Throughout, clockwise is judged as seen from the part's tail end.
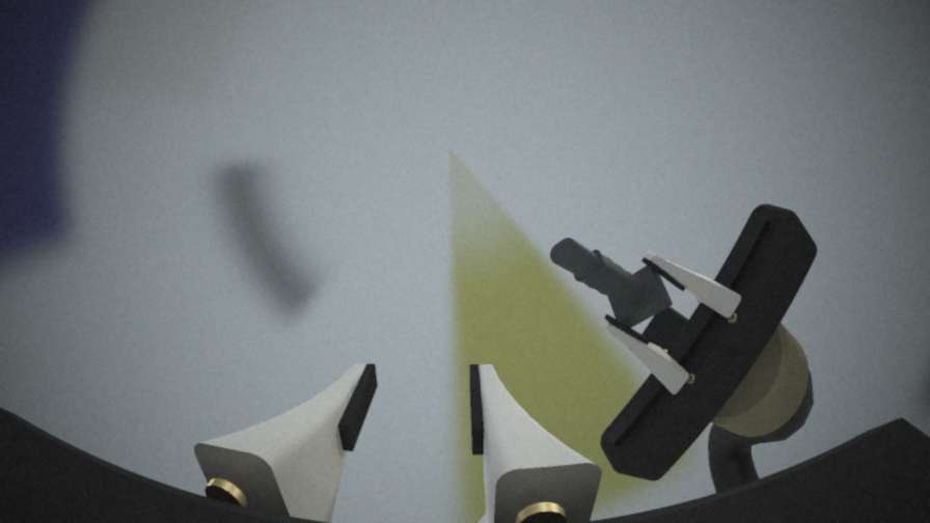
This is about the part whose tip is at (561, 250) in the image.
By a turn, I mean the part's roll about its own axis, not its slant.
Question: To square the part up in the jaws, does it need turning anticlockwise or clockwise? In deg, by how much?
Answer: Clockwise, 29°
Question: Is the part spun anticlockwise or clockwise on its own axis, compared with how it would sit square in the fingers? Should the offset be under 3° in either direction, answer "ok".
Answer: Anticlockwise
